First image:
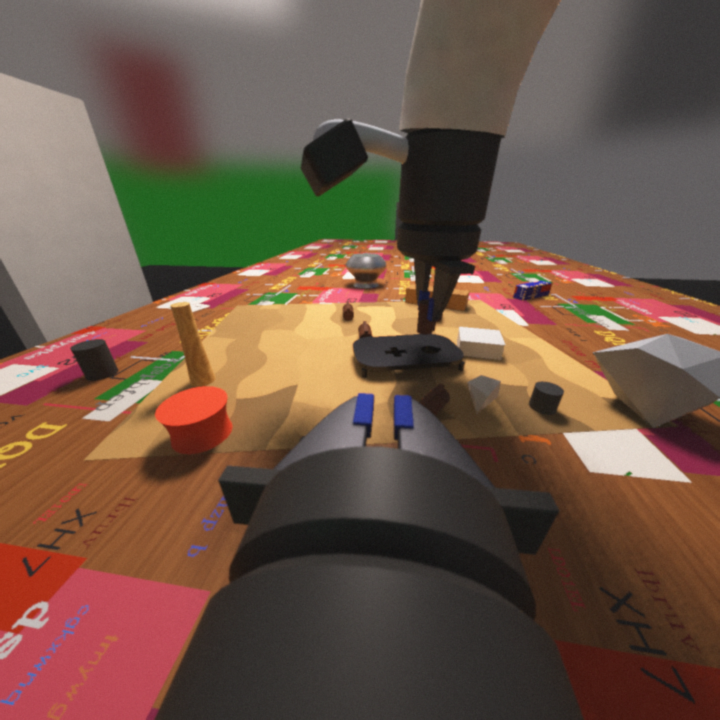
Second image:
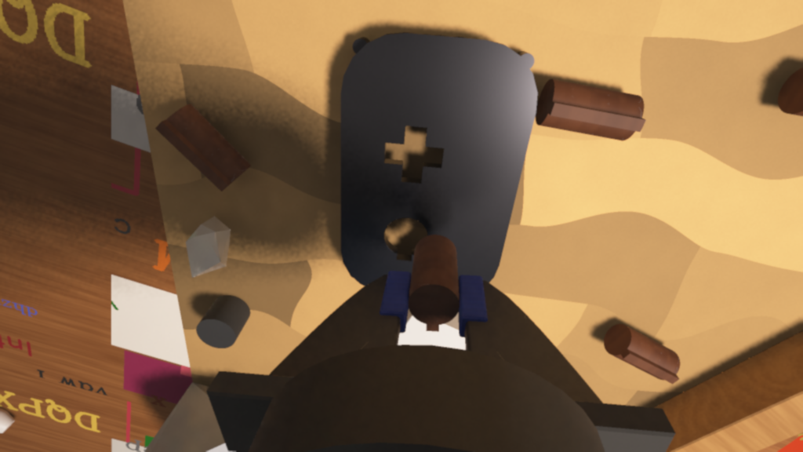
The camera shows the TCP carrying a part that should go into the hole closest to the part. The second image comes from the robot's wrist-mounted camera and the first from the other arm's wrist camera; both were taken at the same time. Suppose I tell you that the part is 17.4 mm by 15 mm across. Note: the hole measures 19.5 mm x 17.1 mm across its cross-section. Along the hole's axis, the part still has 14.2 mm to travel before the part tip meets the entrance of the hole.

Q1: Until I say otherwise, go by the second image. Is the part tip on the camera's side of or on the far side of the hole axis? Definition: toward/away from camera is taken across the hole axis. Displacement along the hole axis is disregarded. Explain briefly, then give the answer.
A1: The second image: leading end at [435, 253], hole at [406, 237]
The first image: leading end at [424, 331], hole at [430, 349]
Let g be the gap along the axis, d the offset away from the second image's camera, and s the offset to the right in the second image
s ≈ 11.1 mm
In the second image it looks 4.5 mm out along the axis: 0.51 g + 0.86 d - 0.06 s = 4.5
In the first image it looks 16.6 mm out along the axis: 0.91 g + 0.19 d + 0.38 s = 16.6
Solving: g = 14.1 mm, d = -2.4 mm
Answer: Camera's side
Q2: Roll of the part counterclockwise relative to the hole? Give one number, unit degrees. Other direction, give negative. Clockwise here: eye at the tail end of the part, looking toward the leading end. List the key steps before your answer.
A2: Across its leading end, its midline runs from [414, 252] to [456, 254]
Matched to the hole, that would run from [414, 250] to [456, 255]
So it's rolled about 4° counterclockwise
Answer: 4
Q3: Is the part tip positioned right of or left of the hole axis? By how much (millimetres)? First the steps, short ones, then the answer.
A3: Leading end at [435, 253], hole at [406, 237]
Gap along the axis ≈ 14.2 mm
Pushed straight in, it lands at [434, 233]
Its miss has a component of 28.6 px right
Scale that way ≈ 2.57 px/mm
Offset = 28.6 / 2.57 = 11.1 mm
Answer: Right, 11.1 mm
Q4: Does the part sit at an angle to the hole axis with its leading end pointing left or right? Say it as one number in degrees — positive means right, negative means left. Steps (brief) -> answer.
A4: Leading end at [435, 253]
20 mm back along its center line: [434, 286]
If it were straight, that would be at [436, 288]
The difference has a component of 2.1 px left
At about 3.22 px/mm, that's 2.1 / 3.22 = 0.7 mm
Its tail end leans asin(0.7 / 20) = 2° that way, so its leading end points right
Answer: 2
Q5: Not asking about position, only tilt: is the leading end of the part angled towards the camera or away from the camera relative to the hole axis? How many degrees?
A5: Away, 2°
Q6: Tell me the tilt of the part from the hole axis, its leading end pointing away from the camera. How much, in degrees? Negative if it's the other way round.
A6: 2
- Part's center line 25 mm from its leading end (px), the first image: [427, 306]
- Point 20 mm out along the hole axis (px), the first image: [432, 329]
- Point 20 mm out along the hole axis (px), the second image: [403, 267]
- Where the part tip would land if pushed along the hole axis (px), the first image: [423, 344]
